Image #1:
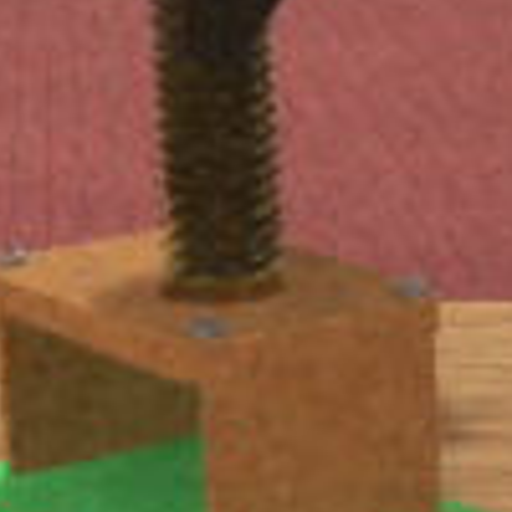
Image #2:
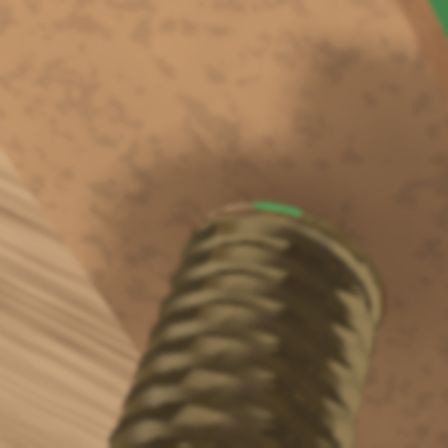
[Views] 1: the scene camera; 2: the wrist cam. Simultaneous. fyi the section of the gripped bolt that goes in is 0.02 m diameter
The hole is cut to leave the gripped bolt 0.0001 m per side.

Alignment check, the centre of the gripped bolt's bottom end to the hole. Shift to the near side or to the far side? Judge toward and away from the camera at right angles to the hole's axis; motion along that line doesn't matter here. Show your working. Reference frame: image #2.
Image #2: tip at [282, 278], hole at [284, 280]
Image #1: tip at [223, 273], hole at [224, 288]
Let g be the gap along the axis, d the offset away from image #2's camera, and s the offset to the right in image #2
s ≈ -0.3 mm
In image #2 it looks -0.1 mm out along the axis: 0.79 g + 0.61 d = -0.1
In image #1 it looks 2.4 mm out along the axis: 0.97 g - 0.23 d - 0.03 s = 2.4
Solving: g = 1.9 mm, d = -2.6 mm
=> Far side
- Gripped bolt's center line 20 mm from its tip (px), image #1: [216, 148]
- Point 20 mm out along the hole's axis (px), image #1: [217, 162]
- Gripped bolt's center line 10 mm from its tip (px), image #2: [254, 370]
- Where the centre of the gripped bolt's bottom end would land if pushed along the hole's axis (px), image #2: [286, 262]
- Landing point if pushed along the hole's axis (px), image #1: [224, 284]
